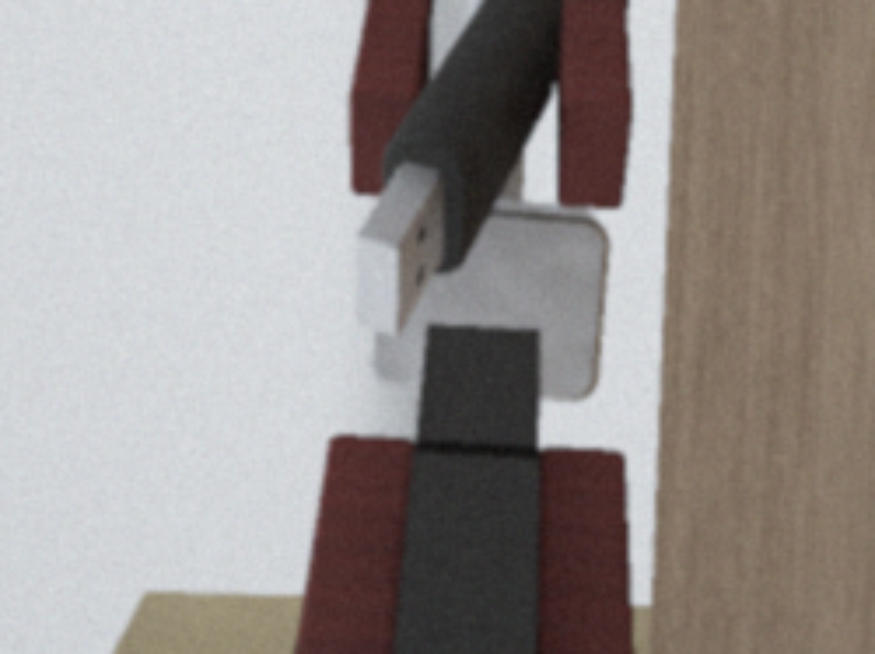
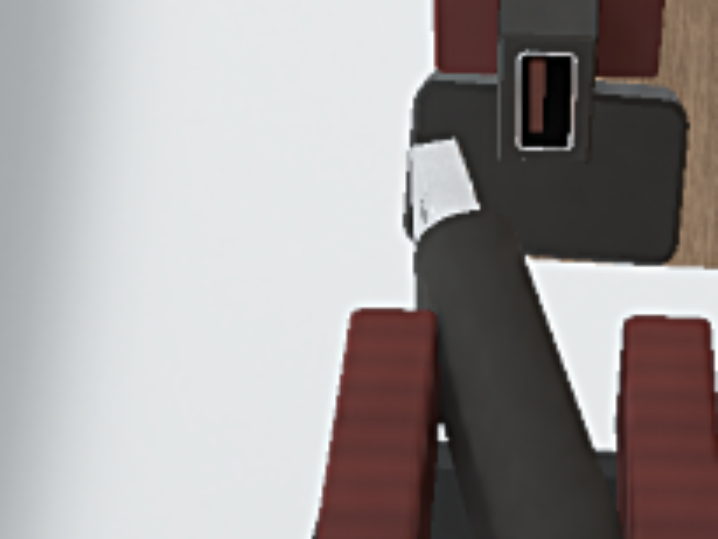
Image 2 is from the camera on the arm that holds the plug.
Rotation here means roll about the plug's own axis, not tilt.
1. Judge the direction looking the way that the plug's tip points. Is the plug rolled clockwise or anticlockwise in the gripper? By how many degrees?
0°
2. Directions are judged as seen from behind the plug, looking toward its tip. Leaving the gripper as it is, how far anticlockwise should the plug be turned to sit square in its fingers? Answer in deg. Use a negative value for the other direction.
0
